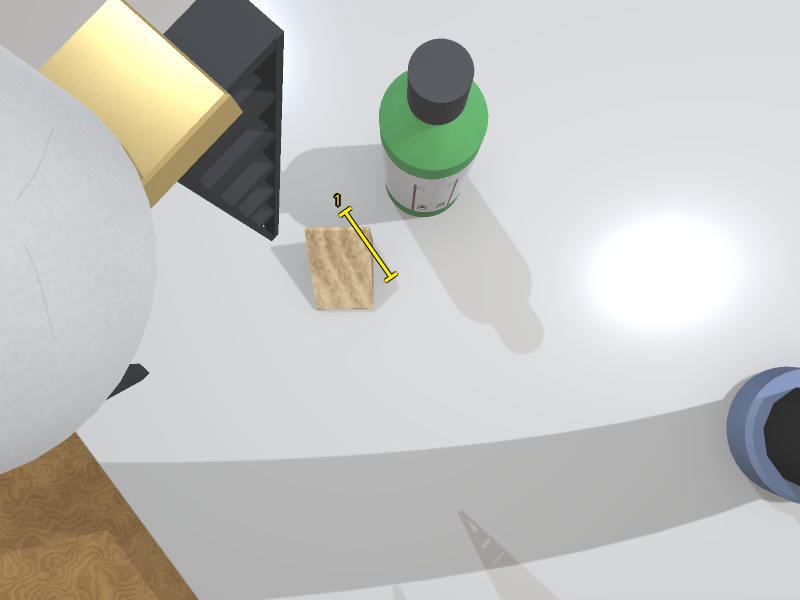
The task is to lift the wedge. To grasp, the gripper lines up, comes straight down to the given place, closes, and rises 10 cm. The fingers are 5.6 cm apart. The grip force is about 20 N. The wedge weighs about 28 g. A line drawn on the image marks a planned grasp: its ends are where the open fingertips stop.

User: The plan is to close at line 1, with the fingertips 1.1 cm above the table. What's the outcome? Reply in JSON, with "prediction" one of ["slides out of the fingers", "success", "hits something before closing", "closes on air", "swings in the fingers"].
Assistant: {"prediction": "slides out of the fingers"}
